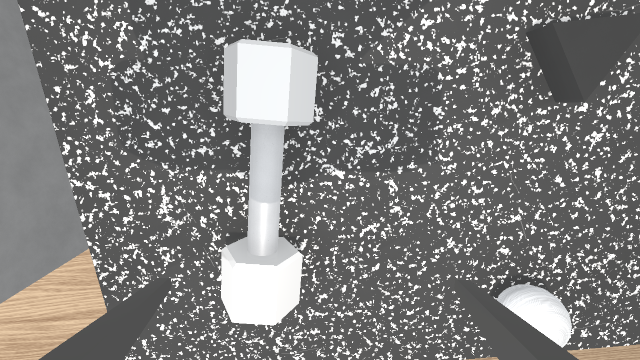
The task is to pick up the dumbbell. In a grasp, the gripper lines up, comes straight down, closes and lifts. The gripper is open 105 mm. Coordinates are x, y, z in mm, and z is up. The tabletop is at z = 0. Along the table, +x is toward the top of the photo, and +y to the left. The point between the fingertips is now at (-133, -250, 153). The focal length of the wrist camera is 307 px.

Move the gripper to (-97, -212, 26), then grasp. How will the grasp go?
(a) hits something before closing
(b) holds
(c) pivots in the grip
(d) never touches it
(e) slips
c
